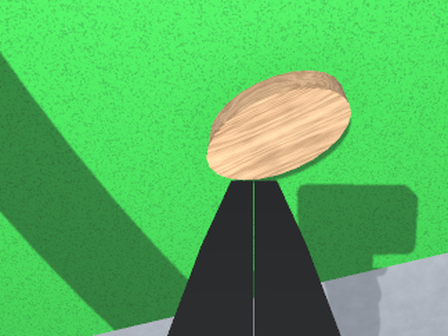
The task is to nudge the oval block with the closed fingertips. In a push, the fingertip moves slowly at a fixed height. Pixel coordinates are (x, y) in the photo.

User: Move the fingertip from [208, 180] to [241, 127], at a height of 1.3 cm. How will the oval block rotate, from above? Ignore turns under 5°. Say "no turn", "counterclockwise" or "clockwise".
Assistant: clockwise
